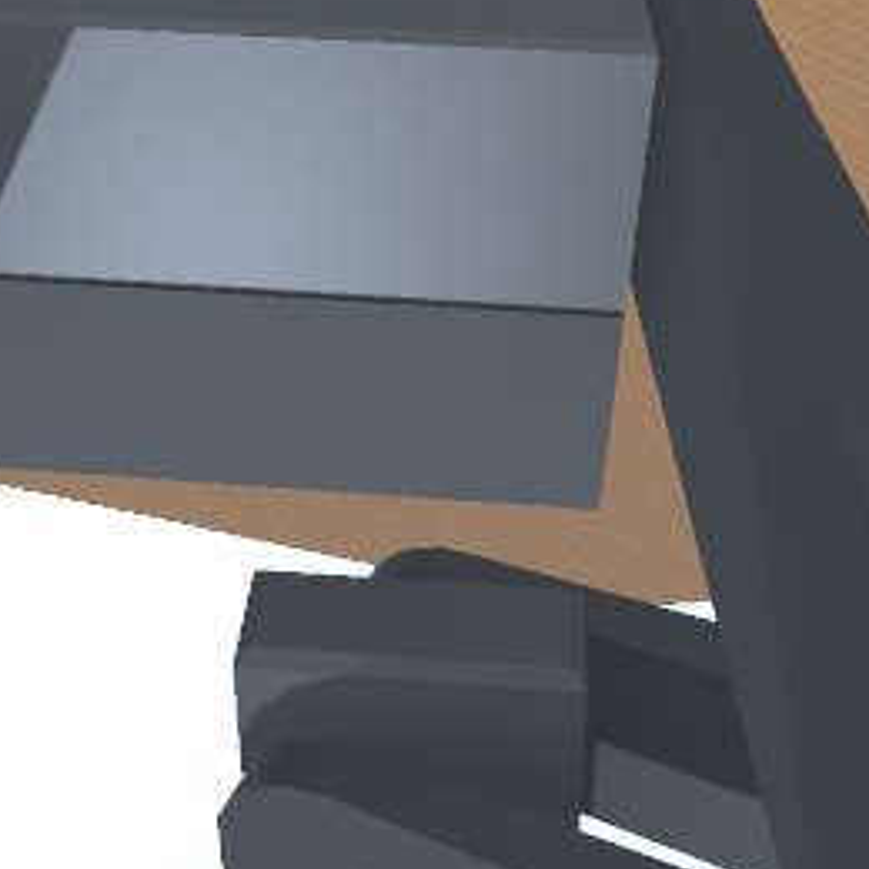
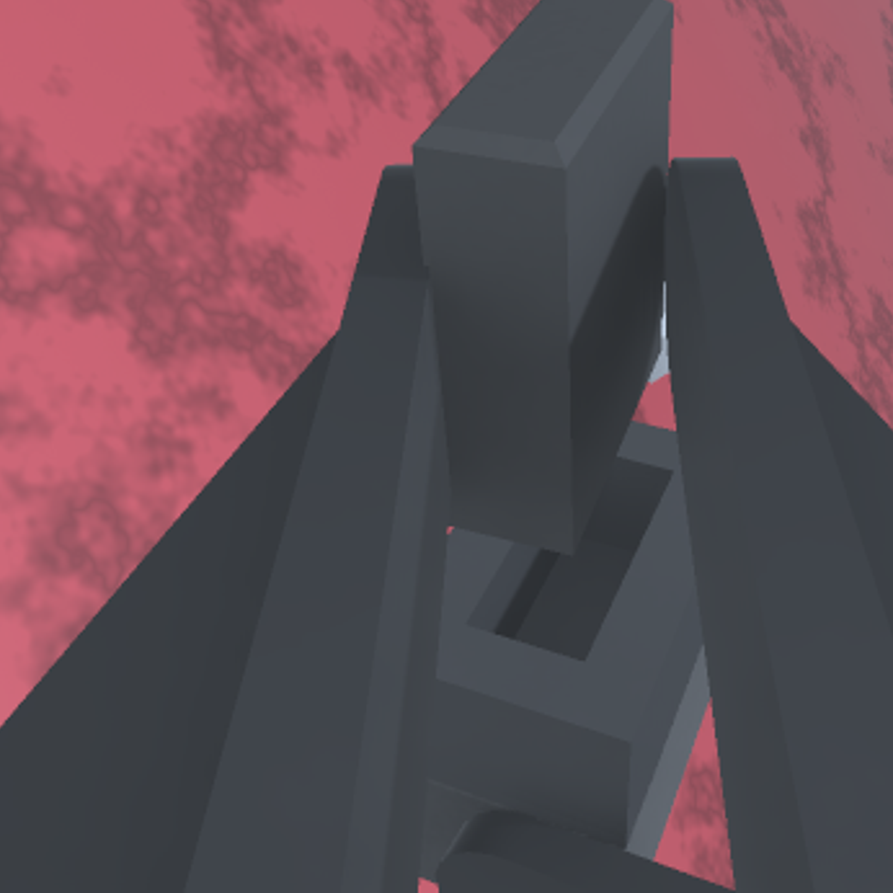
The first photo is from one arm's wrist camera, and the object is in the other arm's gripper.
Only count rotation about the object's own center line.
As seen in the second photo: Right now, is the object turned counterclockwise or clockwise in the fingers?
Clockwise
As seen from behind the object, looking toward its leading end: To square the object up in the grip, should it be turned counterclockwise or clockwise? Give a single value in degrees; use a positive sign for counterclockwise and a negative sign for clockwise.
19
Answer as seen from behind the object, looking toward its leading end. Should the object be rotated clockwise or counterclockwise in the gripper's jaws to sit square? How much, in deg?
Counterclockwise, 19 degrees
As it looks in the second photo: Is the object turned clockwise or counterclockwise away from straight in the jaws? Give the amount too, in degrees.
Clockwise, 19 degrees
